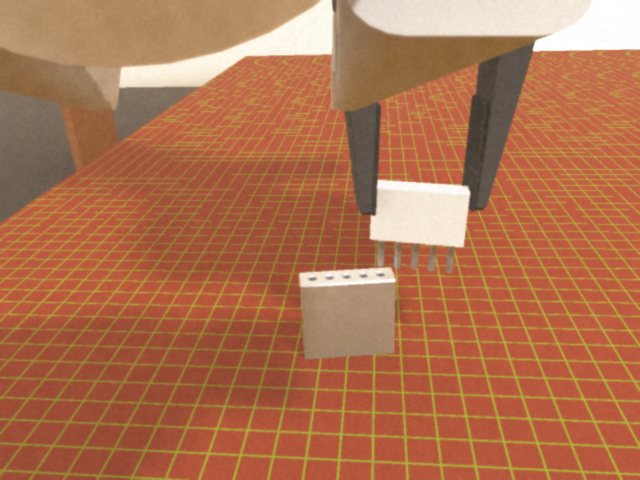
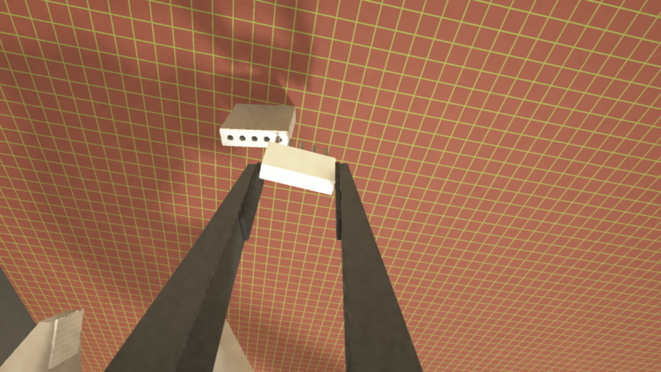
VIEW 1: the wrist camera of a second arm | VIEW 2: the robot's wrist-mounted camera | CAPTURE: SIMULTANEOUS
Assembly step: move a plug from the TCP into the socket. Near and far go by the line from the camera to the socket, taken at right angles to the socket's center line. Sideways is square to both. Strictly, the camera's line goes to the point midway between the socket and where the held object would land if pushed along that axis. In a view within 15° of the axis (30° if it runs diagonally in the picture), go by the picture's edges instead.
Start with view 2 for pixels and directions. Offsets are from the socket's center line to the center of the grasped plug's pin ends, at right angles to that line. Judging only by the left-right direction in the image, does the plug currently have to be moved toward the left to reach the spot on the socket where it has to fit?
Yes

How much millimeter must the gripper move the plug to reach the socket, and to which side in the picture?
19.2 mm to the left

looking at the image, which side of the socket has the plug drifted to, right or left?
right

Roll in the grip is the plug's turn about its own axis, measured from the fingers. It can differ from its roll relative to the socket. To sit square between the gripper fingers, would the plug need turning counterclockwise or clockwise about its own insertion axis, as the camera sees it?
Counterclockwise

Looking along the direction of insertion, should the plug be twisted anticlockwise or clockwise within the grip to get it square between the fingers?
anticlockwise

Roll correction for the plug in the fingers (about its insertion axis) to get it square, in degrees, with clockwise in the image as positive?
-17°

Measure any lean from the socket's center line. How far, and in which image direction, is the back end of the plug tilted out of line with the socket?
2° to the right

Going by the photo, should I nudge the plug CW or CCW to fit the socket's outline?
Nudge it 15° CCW.

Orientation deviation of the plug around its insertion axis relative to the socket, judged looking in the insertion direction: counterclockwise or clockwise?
clockwise
